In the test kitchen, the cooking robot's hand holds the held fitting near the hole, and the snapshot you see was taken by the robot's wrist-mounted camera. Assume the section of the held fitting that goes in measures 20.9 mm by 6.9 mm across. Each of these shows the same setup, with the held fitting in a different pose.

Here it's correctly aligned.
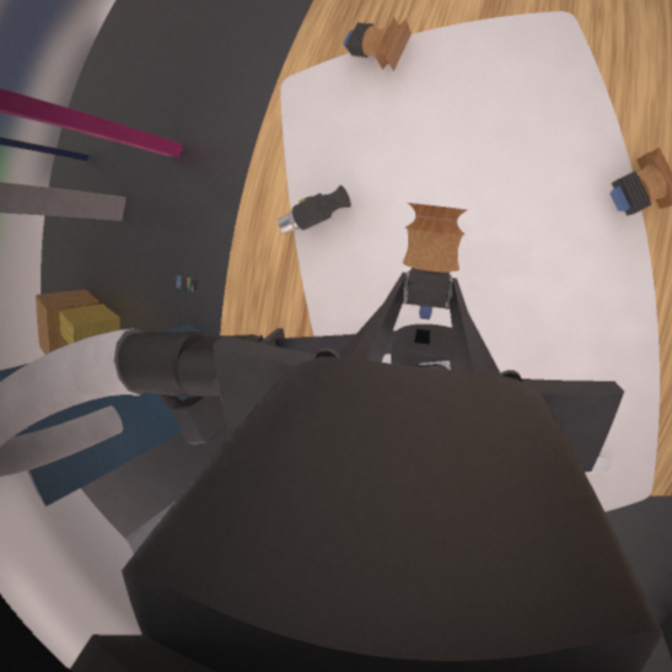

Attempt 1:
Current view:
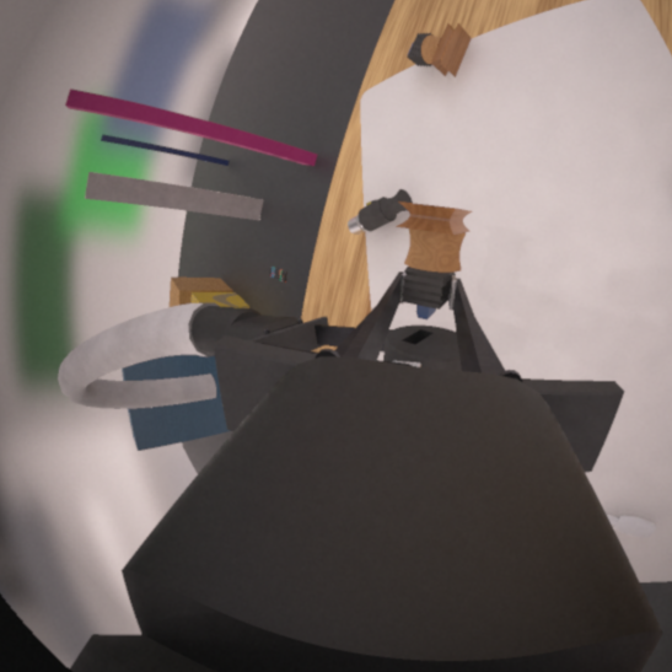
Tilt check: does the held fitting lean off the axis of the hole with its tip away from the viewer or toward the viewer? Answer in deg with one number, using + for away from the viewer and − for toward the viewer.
0
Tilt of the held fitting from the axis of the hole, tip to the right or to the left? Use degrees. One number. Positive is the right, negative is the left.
0
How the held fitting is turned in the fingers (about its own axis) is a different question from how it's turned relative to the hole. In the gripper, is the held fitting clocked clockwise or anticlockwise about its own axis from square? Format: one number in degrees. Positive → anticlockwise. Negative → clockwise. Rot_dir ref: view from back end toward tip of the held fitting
-15
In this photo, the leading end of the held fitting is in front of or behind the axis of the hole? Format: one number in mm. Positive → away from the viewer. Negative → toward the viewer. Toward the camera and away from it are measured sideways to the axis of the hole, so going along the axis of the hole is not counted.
6.3
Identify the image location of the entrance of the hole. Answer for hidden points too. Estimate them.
[418, 336]
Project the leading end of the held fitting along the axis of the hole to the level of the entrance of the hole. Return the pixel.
[424, 333]
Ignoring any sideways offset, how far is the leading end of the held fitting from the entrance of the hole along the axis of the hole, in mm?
11.1 mm

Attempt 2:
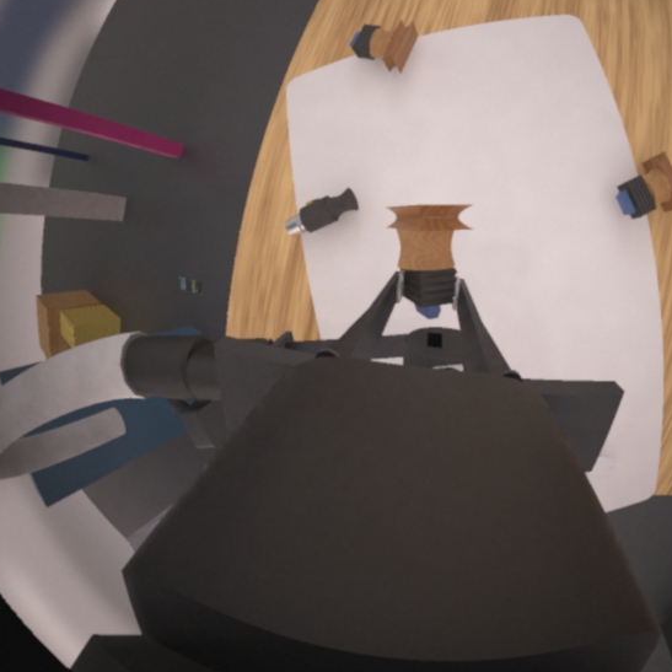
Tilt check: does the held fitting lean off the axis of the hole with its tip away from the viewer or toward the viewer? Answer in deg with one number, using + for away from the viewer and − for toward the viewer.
0
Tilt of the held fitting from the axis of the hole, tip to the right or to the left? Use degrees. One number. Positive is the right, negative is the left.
7
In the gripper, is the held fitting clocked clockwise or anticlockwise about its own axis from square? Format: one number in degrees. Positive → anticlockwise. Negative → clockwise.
26
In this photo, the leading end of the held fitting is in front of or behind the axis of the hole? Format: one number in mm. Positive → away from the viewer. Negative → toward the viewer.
-1.3
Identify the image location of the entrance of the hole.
[434, 339]
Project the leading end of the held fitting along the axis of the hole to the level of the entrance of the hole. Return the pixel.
[424, 339]
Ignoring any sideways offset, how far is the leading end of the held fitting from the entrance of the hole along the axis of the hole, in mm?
15.0 mm

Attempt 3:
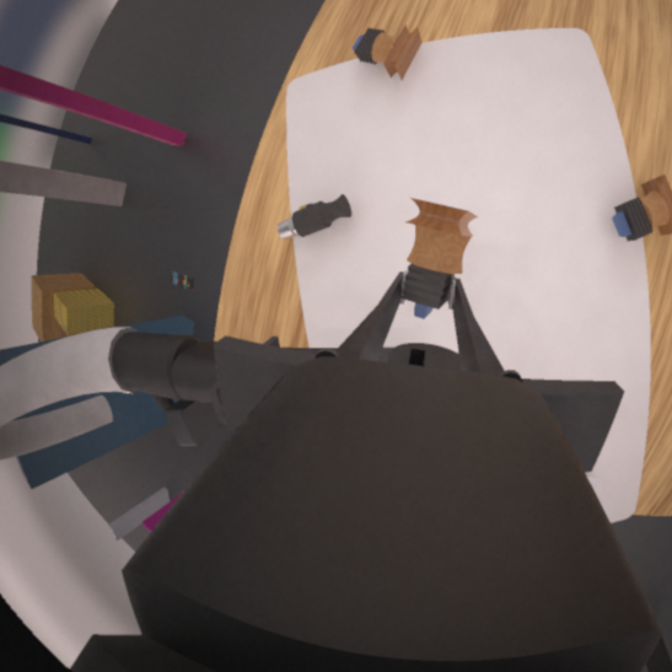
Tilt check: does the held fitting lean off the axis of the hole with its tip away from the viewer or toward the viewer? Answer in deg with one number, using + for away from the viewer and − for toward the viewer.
-1
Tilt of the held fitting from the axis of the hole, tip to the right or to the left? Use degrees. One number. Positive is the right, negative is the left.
-4
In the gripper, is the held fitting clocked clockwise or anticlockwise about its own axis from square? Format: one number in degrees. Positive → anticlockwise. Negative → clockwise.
-13
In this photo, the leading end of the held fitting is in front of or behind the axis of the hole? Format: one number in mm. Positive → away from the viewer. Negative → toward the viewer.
2.2
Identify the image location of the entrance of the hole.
[417, 357]
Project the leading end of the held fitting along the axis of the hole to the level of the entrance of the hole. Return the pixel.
[416, 355]
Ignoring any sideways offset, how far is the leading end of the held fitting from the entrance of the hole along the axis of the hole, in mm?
25.5 mm

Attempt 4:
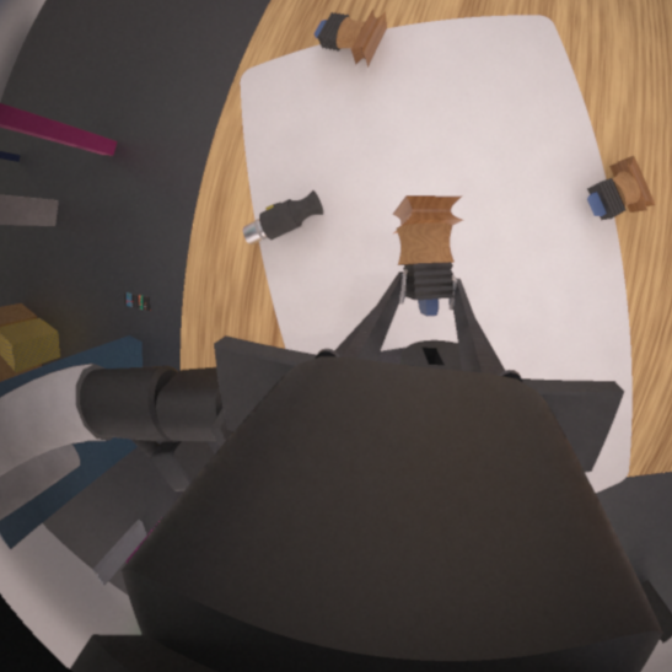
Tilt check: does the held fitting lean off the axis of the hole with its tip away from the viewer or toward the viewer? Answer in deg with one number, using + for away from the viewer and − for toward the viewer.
-10
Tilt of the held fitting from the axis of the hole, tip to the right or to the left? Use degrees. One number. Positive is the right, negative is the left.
10
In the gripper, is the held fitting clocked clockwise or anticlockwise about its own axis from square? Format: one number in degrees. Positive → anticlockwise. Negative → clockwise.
14
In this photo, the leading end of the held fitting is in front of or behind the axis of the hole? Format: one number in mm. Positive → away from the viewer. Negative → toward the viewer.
6.9
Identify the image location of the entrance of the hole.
[432, 355]
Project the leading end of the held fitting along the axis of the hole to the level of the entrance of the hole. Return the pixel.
[424, 349]
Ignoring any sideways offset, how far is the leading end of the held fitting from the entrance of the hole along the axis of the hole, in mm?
21.3 mm

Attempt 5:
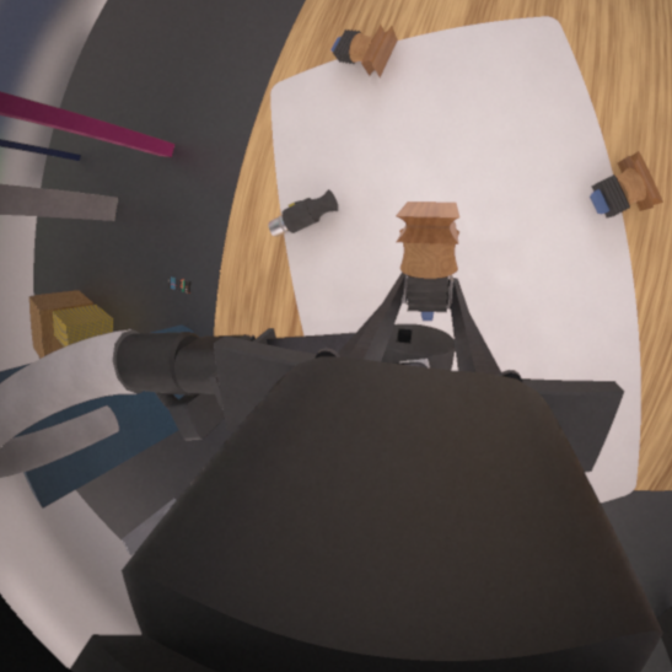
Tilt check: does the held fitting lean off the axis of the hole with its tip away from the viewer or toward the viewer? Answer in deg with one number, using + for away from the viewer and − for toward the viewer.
9
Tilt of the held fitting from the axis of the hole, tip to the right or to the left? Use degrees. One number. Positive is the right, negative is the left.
5
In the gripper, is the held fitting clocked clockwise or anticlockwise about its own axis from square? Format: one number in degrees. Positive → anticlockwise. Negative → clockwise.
0
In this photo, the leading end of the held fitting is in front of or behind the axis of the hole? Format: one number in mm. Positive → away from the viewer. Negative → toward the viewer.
-8.1
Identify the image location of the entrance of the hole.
[404, 335]
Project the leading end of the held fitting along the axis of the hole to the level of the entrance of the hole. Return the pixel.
[424, 343]
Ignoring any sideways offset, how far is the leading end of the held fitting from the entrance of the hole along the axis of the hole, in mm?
17.8 mm

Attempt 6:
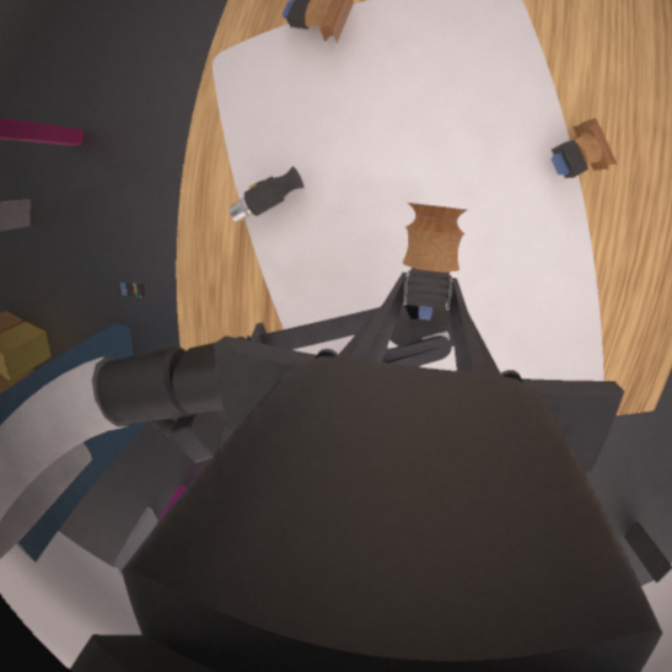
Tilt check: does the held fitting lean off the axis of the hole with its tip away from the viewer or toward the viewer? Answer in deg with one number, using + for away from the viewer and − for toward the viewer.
-8
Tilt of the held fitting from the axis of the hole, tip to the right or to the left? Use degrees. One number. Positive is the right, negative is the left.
-3
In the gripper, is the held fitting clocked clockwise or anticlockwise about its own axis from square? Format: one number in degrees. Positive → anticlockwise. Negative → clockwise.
0
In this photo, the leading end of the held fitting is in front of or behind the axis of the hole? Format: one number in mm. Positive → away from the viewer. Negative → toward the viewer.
-21.6
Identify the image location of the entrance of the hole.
[413, 311]
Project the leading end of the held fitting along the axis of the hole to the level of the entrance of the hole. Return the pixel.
[424, 327]
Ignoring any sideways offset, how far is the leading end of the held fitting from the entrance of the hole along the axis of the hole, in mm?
8.3 mm

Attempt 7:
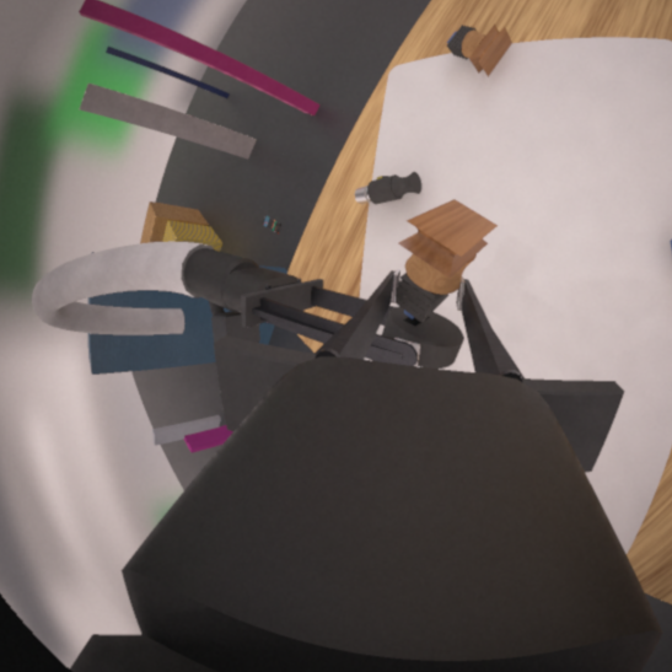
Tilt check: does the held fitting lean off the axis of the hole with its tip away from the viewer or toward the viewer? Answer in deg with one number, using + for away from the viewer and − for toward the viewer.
20
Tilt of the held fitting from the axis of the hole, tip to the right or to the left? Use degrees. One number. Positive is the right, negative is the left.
-5
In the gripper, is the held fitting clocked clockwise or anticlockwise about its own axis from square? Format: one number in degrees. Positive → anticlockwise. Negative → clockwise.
-26
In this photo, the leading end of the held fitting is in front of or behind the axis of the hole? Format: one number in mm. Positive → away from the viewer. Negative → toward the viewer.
-9.1
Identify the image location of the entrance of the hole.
[417, 318]
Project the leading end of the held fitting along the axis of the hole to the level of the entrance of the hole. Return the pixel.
[411, 322]
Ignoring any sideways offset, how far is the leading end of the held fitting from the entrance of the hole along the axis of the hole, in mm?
8.9 mm
